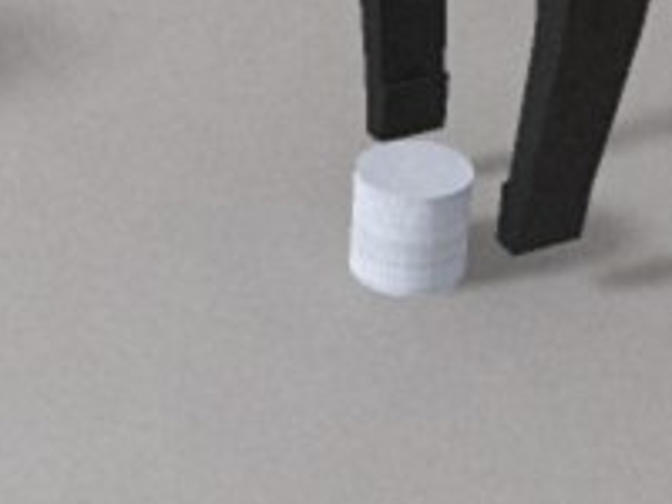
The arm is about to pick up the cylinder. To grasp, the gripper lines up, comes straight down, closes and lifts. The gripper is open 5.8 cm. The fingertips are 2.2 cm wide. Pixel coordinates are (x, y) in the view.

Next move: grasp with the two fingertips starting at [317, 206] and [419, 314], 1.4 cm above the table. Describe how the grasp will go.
A finger catches its edge, and pushes it aside.
